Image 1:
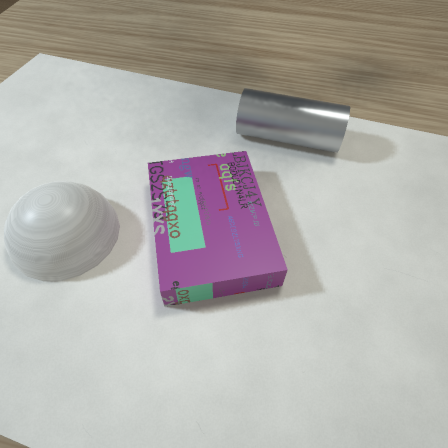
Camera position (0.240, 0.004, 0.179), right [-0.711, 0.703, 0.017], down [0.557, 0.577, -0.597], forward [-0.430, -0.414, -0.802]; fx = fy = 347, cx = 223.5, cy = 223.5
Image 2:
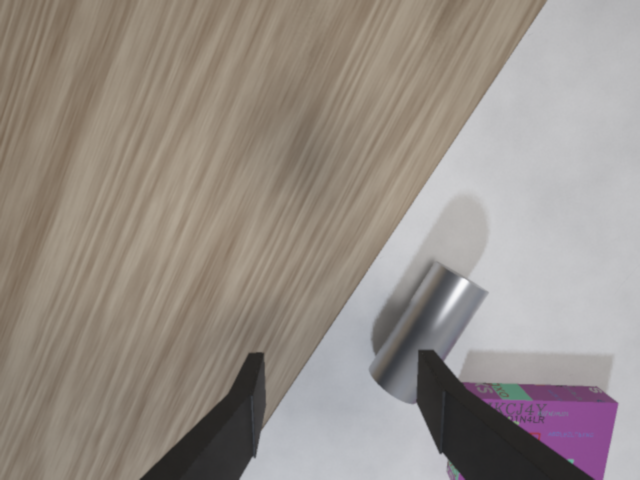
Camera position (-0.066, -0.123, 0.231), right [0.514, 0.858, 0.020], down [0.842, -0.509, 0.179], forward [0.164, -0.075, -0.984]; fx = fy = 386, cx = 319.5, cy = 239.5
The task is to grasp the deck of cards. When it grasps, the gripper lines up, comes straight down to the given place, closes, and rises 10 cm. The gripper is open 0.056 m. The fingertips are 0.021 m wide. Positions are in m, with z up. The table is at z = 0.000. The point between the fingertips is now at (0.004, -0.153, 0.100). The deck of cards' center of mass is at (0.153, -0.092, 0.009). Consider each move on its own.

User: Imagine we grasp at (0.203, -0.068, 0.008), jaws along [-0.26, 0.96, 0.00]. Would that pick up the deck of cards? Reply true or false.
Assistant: false

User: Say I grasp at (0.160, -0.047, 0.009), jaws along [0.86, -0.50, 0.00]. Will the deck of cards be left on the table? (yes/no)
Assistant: yes

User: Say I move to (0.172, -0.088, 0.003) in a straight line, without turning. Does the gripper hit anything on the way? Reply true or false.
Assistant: true

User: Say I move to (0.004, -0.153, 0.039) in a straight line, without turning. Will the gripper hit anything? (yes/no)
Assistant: no

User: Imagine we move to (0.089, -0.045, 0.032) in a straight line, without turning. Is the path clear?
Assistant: Yes.
